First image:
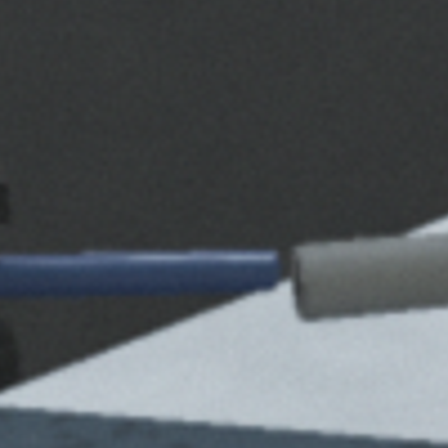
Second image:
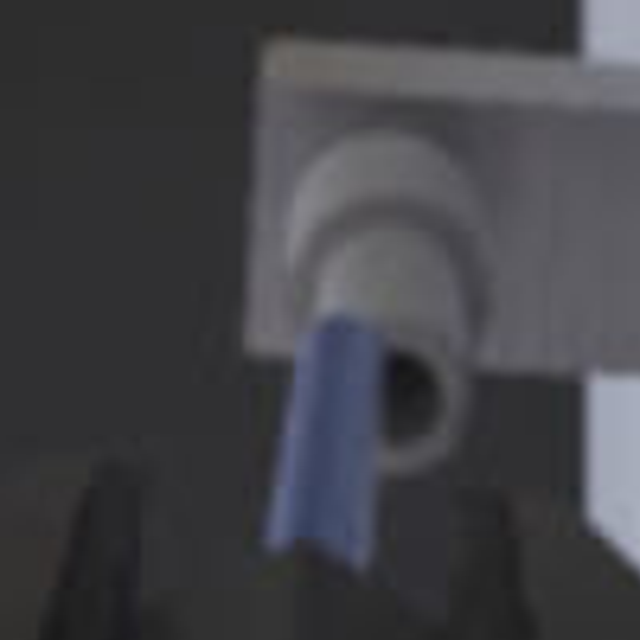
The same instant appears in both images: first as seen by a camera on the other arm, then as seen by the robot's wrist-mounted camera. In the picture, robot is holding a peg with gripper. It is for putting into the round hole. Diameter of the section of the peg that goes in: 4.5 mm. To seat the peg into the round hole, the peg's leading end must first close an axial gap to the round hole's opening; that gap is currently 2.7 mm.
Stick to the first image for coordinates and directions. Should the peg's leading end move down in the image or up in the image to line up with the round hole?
down

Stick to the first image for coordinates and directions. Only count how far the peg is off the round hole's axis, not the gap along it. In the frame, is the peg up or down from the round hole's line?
It's up from the line in the frame.

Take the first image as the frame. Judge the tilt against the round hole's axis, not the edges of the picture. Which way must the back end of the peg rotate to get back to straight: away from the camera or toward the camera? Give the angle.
Toward the camera, 5°

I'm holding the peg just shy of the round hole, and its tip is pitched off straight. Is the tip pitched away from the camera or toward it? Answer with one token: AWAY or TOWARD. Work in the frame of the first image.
TOWARD

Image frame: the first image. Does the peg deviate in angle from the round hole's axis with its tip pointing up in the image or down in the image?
down

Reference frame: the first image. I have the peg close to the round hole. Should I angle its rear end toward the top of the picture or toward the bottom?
Bottom

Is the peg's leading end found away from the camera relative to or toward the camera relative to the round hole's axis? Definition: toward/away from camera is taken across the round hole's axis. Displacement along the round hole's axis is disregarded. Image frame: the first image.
toward

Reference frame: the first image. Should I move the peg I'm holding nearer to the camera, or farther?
I should move it farther.
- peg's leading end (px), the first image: (277, 271)
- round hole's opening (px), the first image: (297, 284)
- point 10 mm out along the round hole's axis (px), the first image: (206, 293)
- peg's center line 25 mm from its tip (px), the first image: (41, 276)
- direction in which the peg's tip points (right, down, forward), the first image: [0.98, 0.00, 0.21]
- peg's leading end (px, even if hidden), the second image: (343, 350)
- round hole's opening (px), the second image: (393, 397)
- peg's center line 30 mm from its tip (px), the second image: (307, 622)
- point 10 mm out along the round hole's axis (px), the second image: (396, 458)
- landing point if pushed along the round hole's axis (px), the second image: (343, 335)
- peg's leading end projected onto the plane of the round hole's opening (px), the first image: (302, 268)
